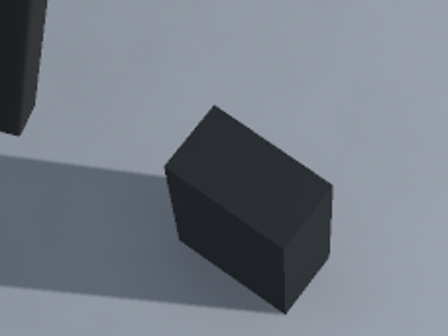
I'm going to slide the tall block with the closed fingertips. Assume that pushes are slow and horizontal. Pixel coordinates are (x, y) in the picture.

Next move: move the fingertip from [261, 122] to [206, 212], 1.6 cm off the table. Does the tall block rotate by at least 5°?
Yes
